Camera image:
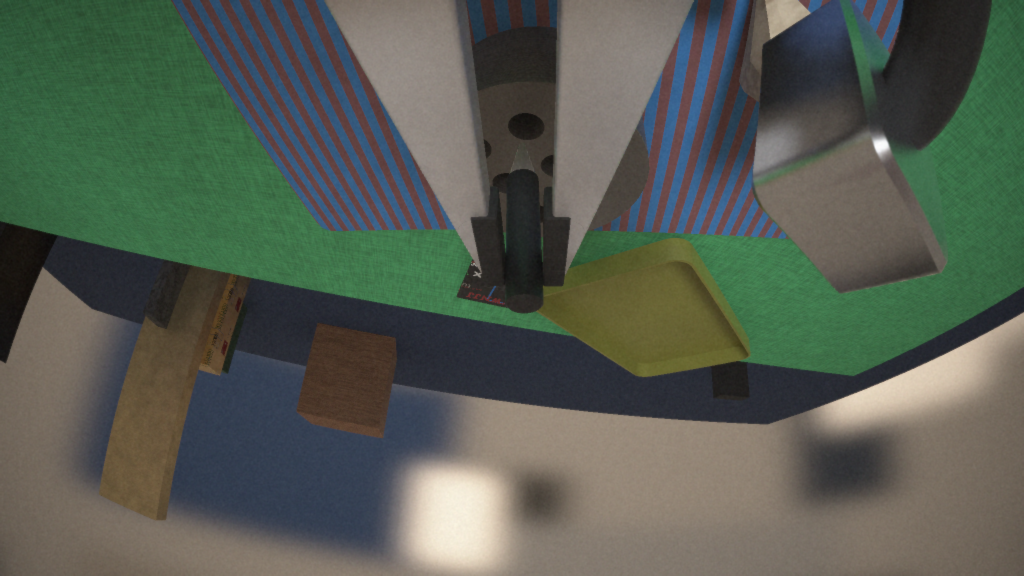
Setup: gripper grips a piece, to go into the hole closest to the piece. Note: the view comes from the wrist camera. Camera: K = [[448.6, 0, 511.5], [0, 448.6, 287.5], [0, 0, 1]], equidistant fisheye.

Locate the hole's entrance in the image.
[526, 126]

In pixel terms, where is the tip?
[522, 144]

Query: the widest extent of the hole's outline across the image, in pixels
37 px

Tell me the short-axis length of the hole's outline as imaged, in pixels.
27 px

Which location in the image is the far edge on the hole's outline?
[524, 139]

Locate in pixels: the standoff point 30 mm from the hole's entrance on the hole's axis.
[521, 177]

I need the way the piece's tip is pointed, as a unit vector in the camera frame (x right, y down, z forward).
[0.00, -0.87, 0.49]

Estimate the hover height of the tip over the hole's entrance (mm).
4 mm

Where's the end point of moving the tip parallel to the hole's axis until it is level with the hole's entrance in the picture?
[522, 138]

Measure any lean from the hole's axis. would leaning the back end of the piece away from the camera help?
yes

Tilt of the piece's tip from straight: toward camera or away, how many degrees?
Away, 2°

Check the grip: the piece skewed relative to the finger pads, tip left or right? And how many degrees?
left, 2°

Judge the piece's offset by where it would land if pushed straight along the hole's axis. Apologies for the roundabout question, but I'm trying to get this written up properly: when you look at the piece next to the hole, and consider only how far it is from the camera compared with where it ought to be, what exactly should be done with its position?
Move it closer to the camera

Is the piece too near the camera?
No

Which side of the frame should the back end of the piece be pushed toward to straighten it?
Left

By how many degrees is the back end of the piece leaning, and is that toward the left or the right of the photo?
5°, toward the right.
